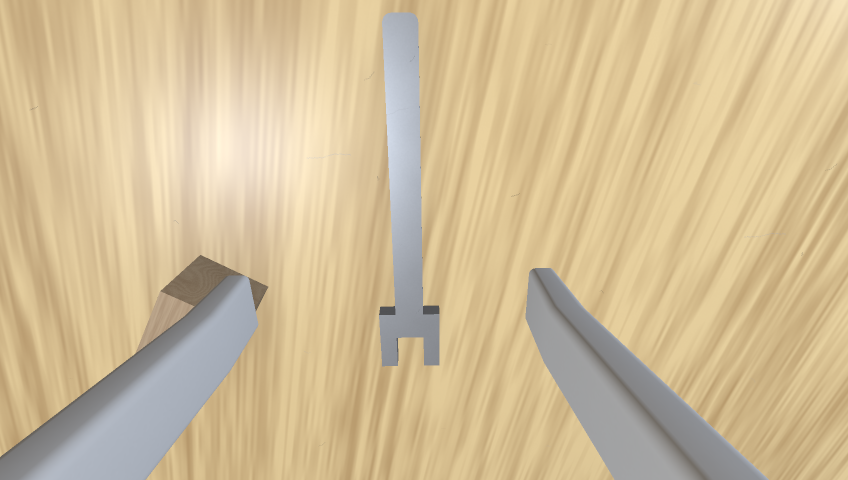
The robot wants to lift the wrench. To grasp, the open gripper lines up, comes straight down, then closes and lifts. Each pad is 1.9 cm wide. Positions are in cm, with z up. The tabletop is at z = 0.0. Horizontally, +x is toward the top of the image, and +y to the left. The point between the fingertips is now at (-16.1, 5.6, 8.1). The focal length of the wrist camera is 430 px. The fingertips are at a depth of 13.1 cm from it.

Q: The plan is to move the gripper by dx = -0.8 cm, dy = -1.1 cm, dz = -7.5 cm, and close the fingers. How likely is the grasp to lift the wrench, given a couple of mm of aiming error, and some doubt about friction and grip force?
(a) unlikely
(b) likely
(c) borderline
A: c
